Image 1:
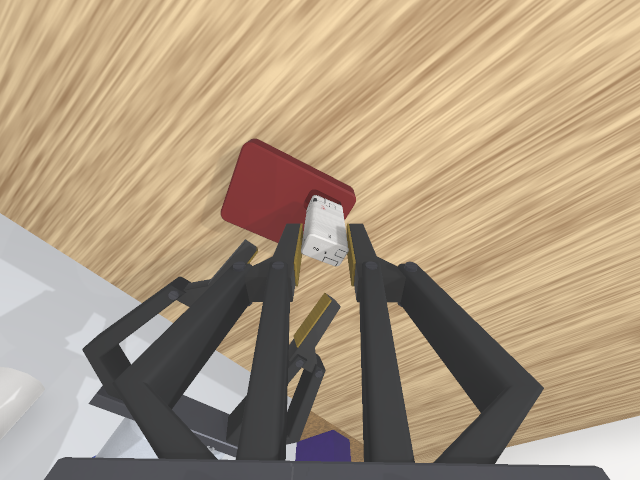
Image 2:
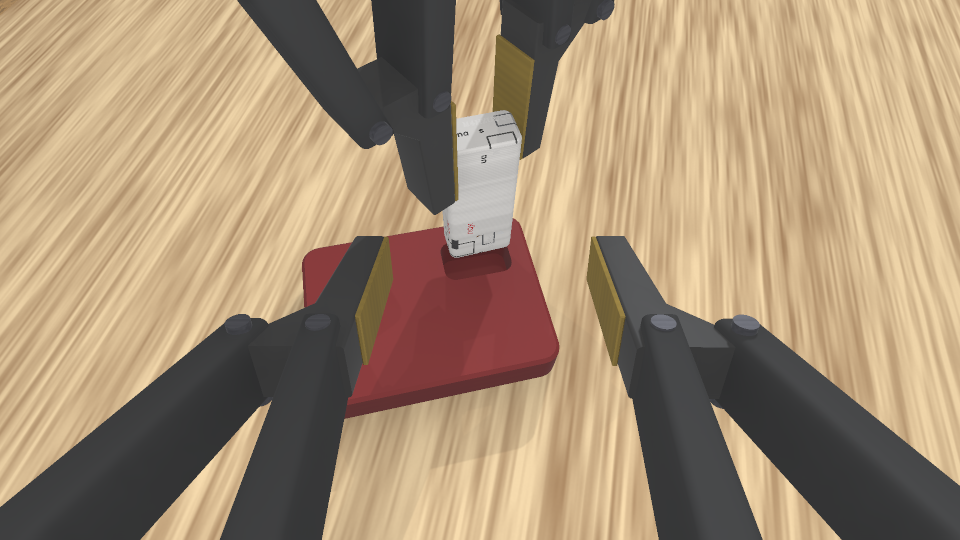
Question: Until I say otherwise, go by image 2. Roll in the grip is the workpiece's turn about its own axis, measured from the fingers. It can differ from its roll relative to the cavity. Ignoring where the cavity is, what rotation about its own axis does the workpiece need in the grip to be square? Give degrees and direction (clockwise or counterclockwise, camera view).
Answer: 24.7° counterclockwise
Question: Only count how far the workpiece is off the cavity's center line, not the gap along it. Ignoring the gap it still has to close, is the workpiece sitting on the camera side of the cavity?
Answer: No
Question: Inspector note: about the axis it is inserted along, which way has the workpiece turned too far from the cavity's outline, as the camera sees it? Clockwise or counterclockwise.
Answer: counterclockwise
